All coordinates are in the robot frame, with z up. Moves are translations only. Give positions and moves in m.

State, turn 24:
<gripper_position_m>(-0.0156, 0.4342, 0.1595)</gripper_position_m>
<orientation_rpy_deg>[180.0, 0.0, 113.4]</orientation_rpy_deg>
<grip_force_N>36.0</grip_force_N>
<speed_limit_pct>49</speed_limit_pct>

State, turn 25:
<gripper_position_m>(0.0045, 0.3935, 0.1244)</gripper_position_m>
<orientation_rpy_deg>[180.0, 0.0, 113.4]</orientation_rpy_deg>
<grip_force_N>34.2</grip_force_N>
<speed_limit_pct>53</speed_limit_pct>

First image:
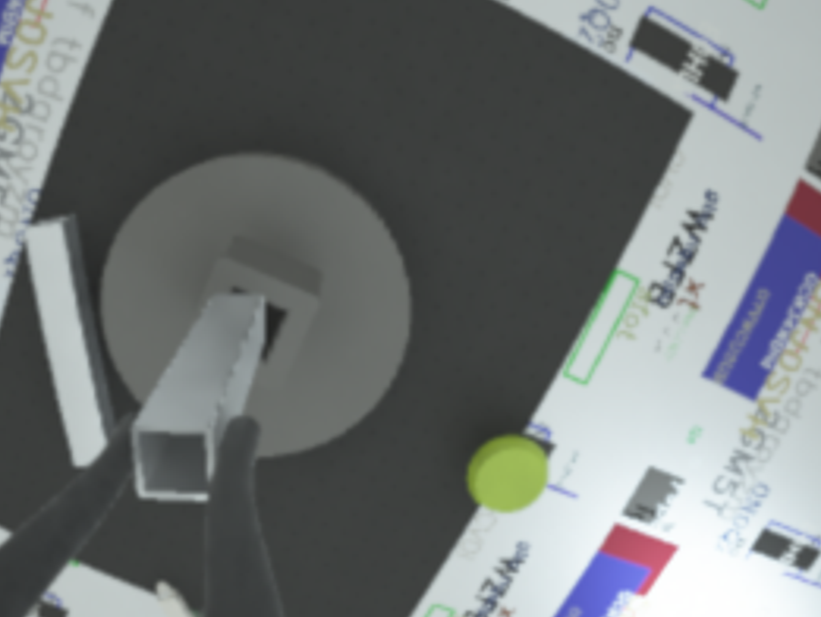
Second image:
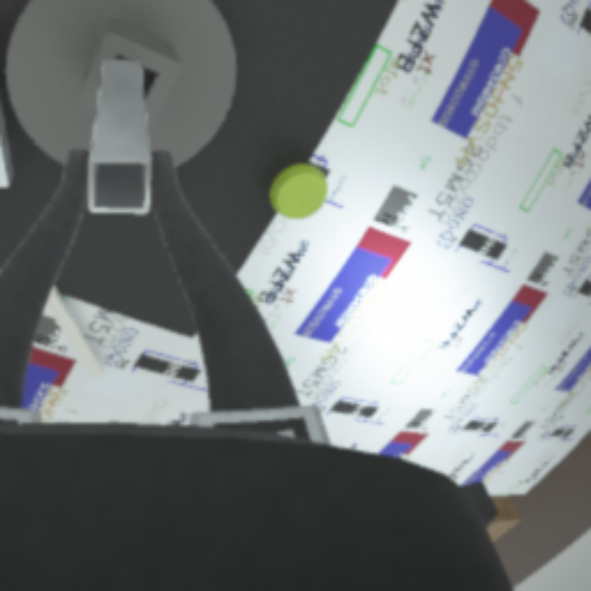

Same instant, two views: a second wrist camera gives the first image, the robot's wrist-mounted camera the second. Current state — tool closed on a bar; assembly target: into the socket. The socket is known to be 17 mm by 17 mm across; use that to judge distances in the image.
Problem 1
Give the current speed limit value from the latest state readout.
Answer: 53%

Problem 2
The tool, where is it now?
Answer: (0.0045, 0.3935, 0.1244)

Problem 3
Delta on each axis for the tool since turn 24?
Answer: (0.0201, -0.0407, -0.0351)
